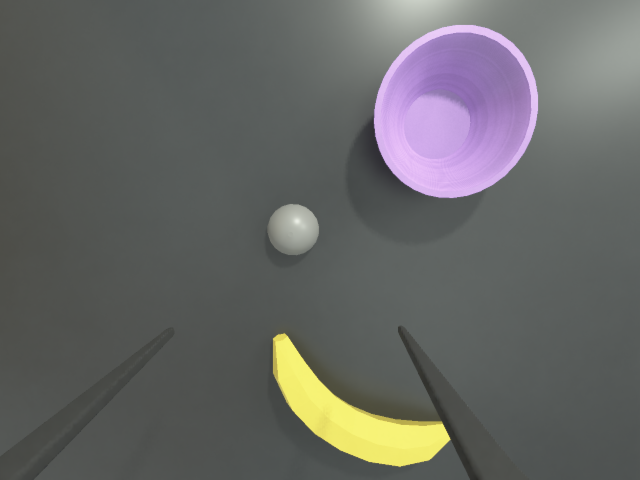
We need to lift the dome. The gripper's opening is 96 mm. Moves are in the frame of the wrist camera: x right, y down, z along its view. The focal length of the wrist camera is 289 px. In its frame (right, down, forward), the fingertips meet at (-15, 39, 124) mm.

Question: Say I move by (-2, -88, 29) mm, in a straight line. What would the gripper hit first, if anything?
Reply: Nothing

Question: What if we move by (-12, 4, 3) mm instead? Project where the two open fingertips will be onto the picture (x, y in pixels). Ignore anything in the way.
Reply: (151, 338) and (369, 337)

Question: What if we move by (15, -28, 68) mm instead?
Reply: (248, 256) and (393, 254)

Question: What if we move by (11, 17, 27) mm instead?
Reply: (220, 347) and (404, 345)

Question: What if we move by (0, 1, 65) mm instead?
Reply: (224, 300) and (371, 299)

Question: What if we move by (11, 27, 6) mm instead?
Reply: (205, 387) and (419, 386)

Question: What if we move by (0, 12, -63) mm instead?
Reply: (29, 478) and (480, 479)

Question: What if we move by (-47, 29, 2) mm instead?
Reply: (69, 396) and (288, 395)

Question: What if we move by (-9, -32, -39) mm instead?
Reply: (78, 263) and (403, 260)
